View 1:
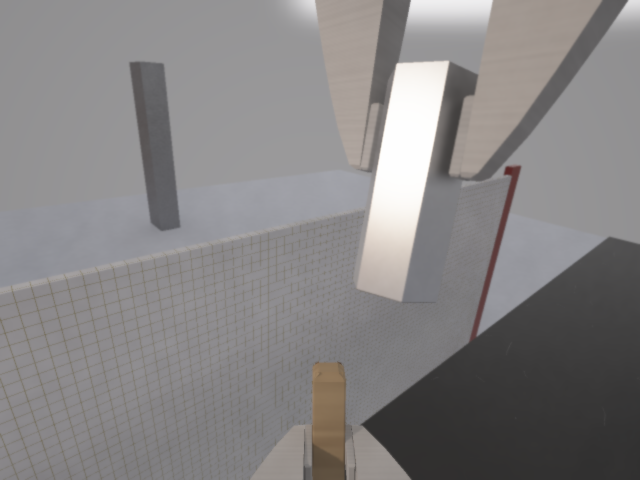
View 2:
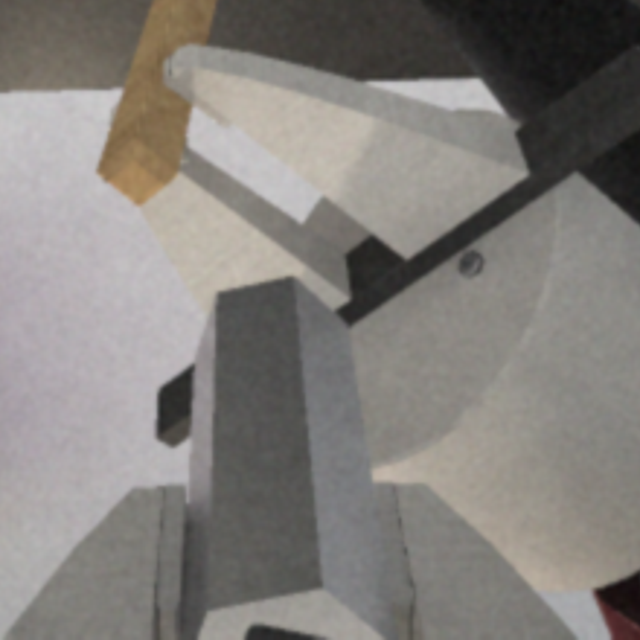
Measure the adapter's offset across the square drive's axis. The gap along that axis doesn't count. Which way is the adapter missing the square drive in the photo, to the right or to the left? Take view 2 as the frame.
It's missing it to the right.

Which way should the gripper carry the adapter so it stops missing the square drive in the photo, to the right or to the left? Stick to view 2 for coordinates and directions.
It should carry it to the left.

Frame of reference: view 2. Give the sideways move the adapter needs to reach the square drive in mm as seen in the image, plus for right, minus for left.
-22.7 mm

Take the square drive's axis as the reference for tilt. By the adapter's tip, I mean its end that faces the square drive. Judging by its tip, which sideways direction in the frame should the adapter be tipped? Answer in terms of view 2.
Right

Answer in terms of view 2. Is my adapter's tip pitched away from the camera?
Yes.

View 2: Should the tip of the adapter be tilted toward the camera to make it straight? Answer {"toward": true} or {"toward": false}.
{"toward": true}

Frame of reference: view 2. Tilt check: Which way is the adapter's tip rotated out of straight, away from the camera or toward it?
The tip is rotated 9° away from the camera.

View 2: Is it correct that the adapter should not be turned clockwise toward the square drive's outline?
No

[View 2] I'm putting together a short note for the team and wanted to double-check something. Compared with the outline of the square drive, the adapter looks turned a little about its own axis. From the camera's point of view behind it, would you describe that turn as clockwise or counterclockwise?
Counterclockwise

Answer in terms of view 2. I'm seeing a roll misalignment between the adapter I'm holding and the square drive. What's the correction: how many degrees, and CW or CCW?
28° CW
